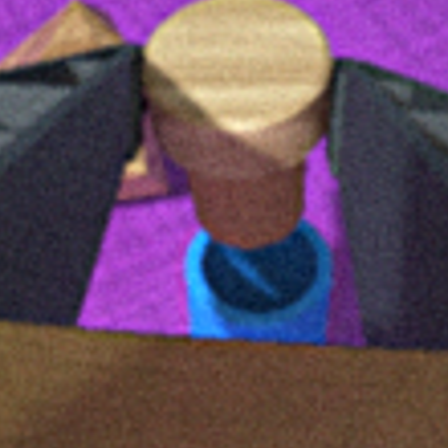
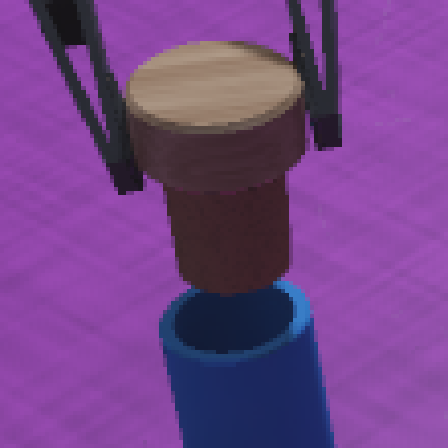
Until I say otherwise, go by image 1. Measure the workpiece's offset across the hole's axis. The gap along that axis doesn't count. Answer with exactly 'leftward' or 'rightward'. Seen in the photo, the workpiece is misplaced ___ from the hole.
leftward

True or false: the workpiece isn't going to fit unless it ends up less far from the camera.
True

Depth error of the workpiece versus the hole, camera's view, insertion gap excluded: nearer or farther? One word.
farther

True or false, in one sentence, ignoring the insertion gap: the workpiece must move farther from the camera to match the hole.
False, it must not move farther from the camera.

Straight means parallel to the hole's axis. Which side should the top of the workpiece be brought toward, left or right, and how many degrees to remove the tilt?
Right, 3.4°

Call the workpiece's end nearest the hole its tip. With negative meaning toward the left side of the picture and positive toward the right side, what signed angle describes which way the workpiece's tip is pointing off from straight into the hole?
+3.4°

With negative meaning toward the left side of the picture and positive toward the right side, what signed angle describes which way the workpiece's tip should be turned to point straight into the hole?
-3.4°
